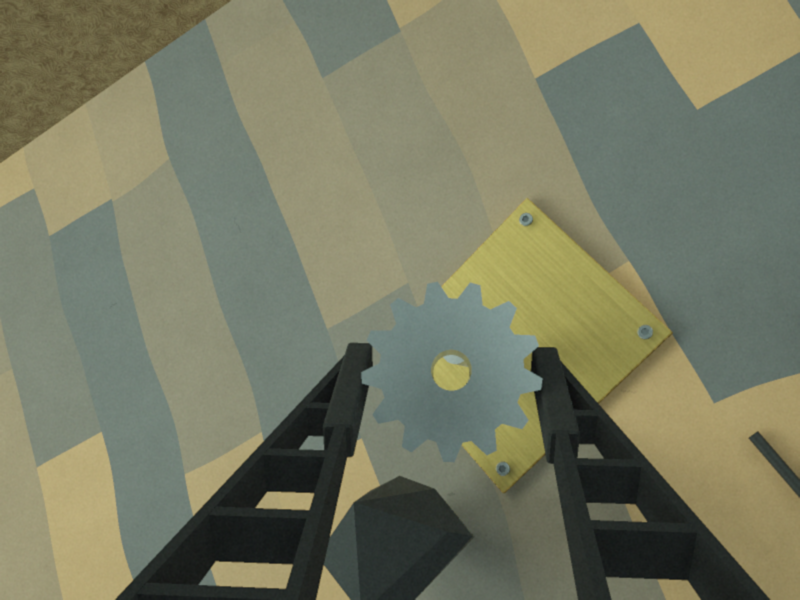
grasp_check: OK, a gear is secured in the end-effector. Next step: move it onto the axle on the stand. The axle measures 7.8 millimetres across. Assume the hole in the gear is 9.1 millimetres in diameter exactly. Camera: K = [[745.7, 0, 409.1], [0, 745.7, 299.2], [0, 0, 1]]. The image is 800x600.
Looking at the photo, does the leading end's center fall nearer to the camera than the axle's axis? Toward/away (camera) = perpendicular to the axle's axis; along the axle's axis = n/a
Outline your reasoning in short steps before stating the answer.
Leading end at x=451, y=373, axle at x=455, y=349
Gap along the axis ≈ 8.7 mm
Pushed straight on, it lands at x=462, y=375
Its miss has a component of 12.4 px nearer to the camera
Scale that way ≈ 3.59 px/mm
Offset = 12.4 / 3.59 = 3.5 mm
Answer: yes

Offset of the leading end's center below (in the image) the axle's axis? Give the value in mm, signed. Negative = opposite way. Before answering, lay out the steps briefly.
Leading end at x=451, y=373, axle at x=455, y=349
Gap along the axis ≈ 8.7 mm
Pushed straight on, it lands at x=462, y=375
Its miss has a component of 23.6 px toward the bottom of the picture
Scale that way ≈ 3.8 px/mm
Offset = 23.6 / 3.8 = 6.2 mm
Answer: 6.2

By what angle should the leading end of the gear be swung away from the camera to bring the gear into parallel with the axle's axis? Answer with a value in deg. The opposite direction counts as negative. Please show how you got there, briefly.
Leading end at x=451, y=373
20 mm back along its center line: x=451, y=370
If it were straight, that would be at x=422, y=367
The difference has a component of 27.0 px nearer to the camera
At about 4.14 px/mm, that's 27.0 / 4.14 = 6.5 mm
Its back end leans asin(6.5 / 20) = 19° that way, so its leading end points further from the camera
Answer: -19
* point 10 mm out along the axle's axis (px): x=442, y=345
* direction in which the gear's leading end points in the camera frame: [0.05, 0.13, 0.99]
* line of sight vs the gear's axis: 2°
